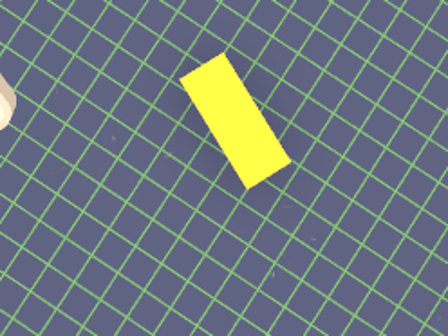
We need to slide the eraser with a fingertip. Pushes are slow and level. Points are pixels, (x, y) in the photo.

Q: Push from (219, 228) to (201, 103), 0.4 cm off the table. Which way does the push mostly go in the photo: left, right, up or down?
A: up

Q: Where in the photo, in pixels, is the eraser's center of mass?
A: (234, 120)

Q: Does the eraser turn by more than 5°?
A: Yes.
